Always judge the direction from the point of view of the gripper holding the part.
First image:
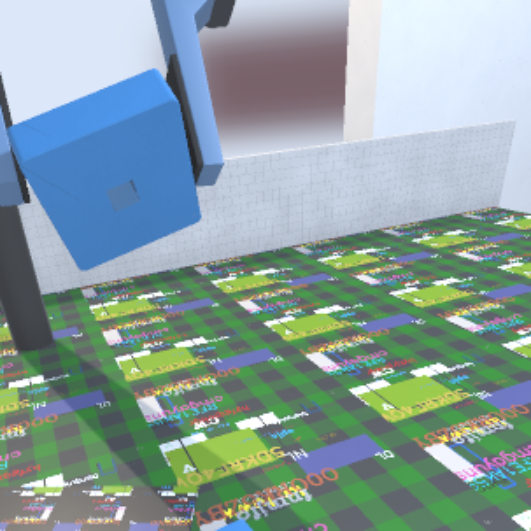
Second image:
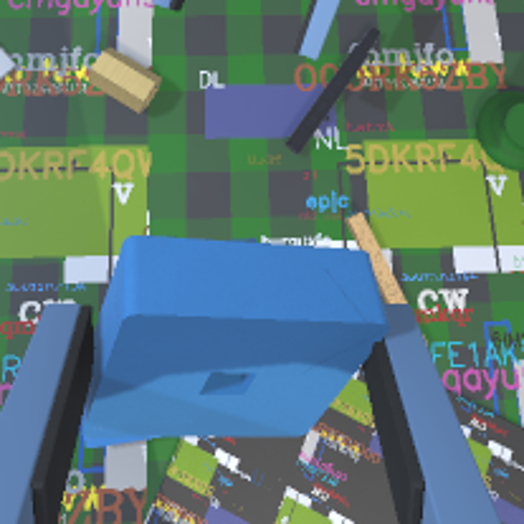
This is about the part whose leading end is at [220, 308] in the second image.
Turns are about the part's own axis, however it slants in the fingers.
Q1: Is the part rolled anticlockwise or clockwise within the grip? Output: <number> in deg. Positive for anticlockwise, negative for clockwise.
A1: -16
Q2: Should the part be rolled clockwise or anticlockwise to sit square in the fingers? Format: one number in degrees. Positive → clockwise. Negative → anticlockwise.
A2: -16
